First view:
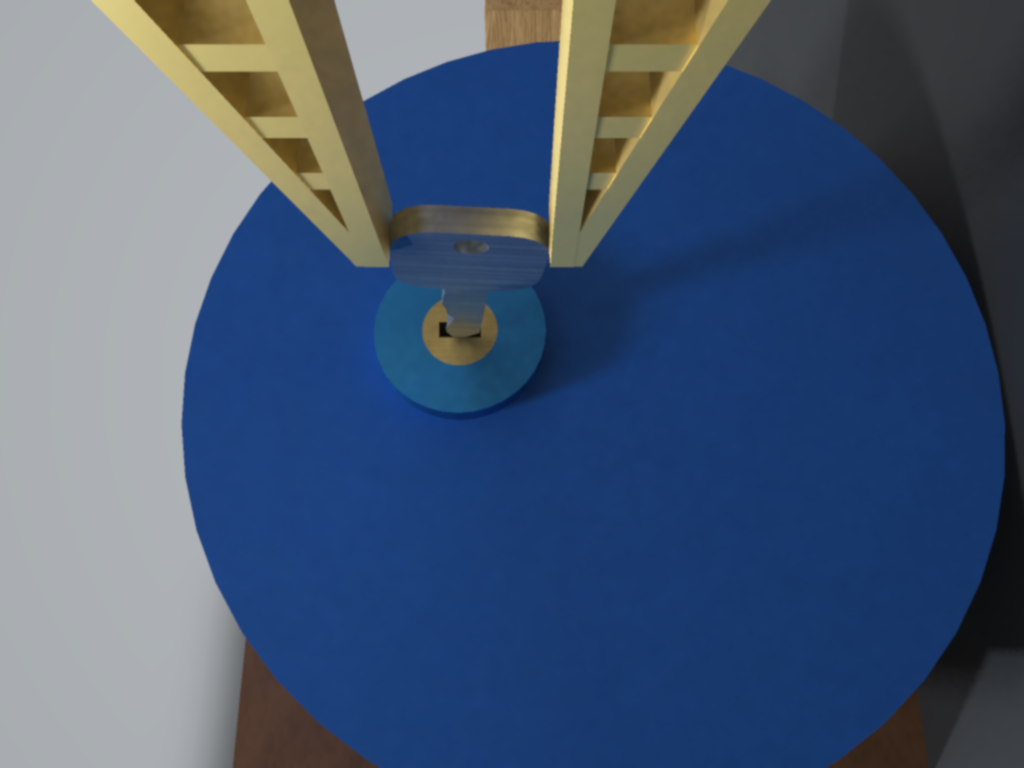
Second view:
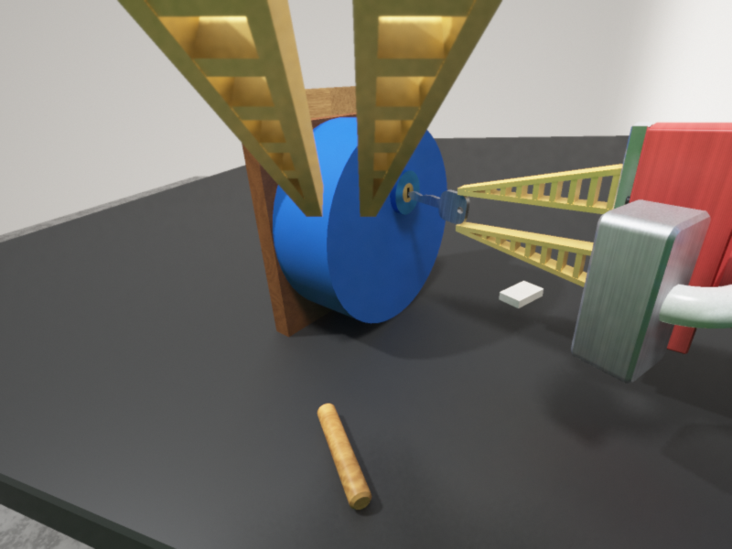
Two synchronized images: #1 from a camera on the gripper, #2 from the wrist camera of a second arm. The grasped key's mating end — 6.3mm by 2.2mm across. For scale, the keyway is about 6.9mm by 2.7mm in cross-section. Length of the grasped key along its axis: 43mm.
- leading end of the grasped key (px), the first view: (458, 330)
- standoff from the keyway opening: 1.5 mm
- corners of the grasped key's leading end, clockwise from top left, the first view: (453, 323), (464, 324), (464, 337), (452, 336)
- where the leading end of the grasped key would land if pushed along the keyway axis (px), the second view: (407, 193)
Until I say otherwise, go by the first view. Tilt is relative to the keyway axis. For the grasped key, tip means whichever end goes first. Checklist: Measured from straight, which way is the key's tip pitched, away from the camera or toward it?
The tip is pitched 7° away from the camera.
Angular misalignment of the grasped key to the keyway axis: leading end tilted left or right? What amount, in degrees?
left, 5 degrees
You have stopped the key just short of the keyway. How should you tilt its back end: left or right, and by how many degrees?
Left, 5°
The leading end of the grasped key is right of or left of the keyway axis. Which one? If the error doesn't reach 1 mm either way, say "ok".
ok
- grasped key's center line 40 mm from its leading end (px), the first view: (471, 231)
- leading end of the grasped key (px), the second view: (409, 193)
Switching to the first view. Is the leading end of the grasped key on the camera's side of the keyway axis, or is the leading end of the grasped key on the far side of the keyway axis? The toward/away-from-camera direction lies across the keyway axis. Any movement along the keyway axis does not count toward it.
camera's side
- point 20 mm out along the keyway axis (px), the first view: (449, 276)
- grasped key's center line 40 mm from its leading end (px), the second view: (462, 209)
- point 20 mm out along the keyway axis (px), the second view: (435, 196)
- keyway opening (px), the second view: (408, 192)
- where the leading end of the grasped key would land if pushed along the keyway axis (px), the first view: (459, 333)
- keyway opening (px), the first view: (459, 329)
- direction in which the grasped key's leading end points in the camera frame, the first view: [-0.11, 0.21, 0.97]
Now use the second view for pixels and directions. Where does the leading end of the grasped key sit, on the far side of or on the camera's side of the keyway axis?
camera's side
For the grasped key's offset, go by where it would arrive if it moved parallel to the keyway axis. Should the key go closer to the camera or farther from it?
Farther
